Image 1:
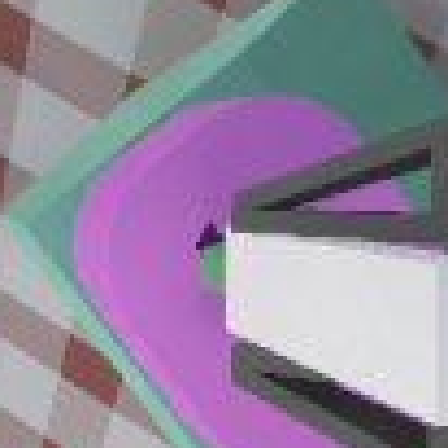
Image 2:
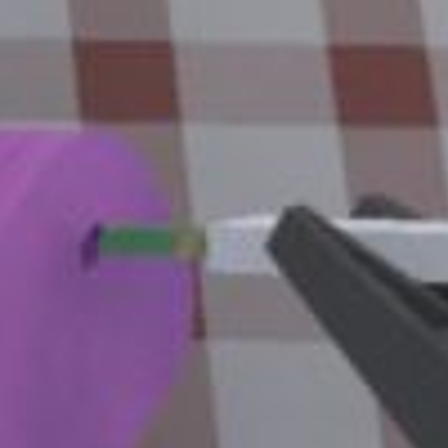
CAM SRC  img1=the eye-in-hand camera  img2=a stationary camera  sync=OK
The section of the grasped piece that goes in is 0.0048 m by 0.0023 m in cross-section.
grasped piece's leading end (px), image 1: (213, 267)
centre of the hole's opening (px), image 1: (217, 253)
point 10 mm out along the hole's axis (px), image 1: (243, 259)
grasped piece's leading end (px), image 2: (112, 238)
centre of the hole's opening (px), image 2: (94, 247)
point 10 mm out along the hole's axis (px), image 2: (184, 251)
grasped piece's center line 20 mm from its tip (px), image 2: (296, 245)
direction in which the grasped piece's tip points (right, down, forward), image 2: [-0.74, 0.00, 0.67]
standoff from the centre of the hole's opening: 2.9 mm
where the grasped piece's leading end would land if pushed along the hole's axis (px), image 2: (87, 237)
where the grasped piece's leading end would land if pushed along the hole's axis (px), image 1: (206, 265)

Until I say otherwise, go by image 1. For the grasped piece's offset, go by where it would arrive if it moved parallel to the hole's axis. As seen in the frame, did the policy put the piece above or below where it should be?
Below

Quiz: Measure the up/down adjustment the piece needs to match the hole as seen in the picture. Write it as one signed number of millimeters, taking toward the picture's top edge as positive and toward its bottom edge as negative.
+1.1 mm

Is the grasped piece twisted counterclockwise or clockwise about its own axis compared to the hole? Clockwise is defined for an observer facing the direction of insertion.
clockwise

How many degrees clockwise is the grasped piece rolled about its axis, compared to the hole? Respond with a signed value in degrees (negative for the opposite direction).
38.0

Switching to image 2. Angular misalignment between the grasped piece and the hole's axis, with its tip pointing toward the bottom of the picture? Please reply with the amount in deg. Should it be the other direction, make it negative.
0.0
